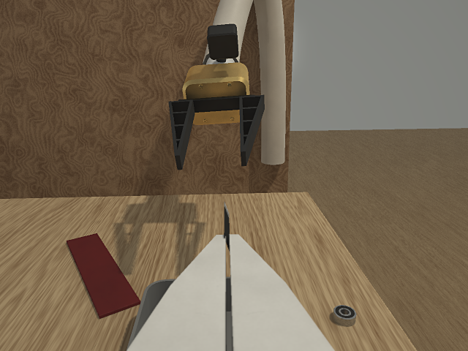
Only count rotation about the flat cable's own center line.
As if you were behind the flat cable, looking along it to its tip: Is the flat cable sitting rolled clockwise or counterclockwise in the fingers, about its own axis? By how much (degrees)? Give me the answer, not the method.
19° counterclockwise
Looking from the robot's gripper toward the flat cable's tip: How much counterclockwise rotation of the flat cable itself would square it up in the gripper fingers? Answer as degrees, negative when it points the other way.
-19
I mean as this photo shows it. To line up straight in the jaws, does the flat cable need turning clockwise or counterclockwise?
clockwise
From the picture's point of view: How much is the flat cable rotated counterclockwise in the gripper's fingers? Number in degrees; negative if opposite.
19
